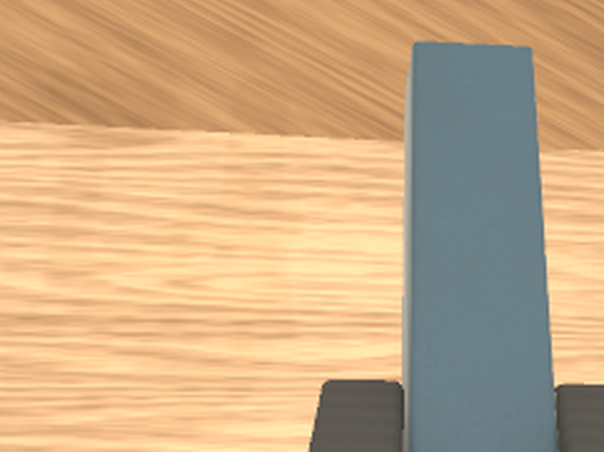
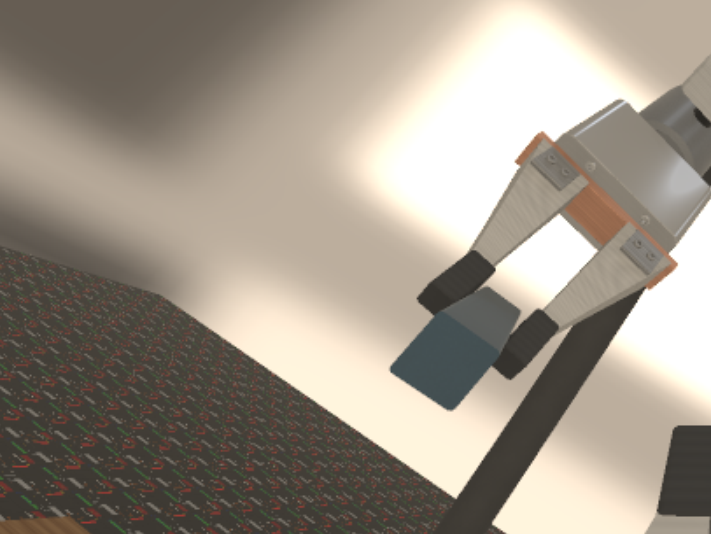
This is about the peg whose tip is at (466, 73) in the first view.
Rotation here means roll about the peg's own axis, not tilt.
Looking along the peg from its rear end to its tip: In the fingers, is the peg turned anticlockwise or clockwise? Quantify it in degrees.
clockwise, 5 degrees
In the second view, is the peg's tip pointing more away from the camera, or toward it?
toward
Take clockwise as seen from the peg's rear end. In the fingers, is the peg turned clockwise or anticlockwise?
clockwise
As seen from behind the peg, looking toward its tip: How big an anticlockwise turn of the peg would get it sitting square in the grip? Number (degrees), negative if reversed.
5
